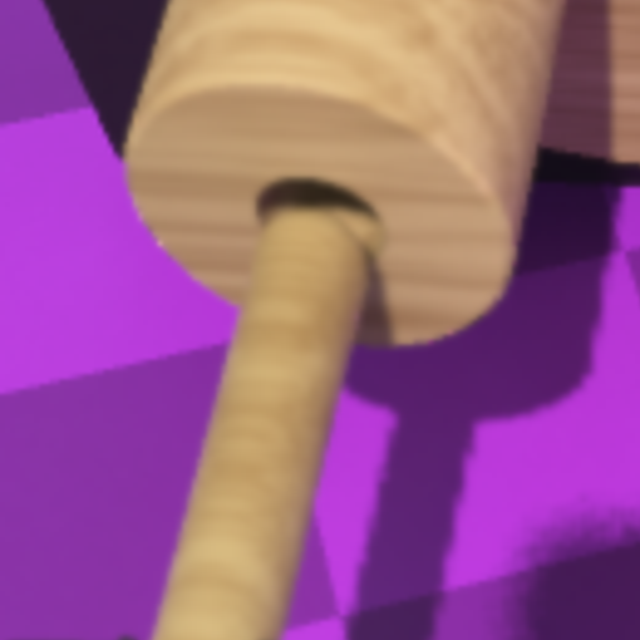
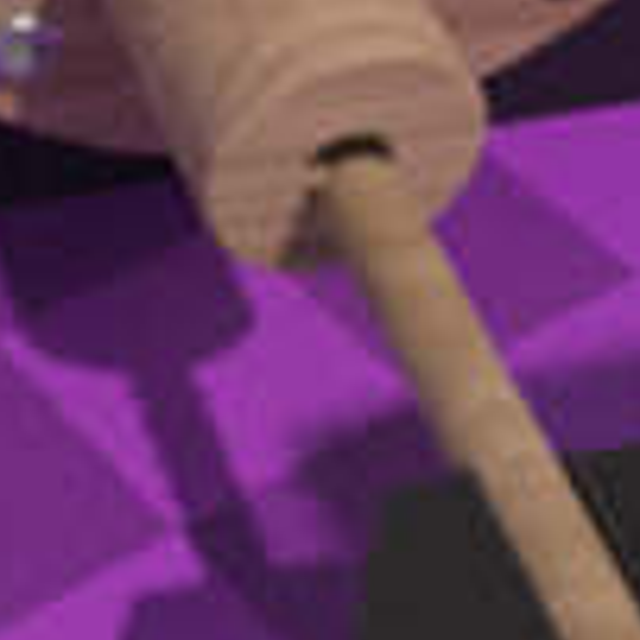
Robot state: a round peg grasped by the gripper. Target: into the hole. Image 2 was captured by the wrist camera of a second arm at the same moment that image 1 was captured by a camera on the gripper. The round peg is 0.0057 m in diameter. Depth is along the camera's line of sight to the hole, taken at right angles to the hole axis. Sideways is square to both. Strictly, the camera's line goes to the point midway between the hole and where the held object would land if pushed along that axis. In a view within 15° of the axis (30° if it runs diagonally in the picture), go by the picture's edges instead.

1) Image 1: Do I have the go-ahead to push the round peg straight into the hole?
Yes. It's lined up and straight, so push it straight in.
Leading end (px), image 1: x=321, y=225
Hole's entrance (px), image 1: x=321, y=223
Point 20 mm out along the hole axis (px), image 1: x=245, y=529
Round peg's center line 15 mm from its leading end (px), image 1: x=265, y=450
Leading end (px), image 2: x=348, y=171
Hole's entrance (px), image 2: x=346, y=170
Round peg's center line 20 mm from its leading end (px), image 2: x=459, y=384
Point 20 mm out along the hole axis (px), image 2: x=458, y=383
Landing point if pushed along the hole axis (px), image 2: x=347, y=170
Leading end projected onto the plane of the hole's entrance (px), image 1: x=322, y=223
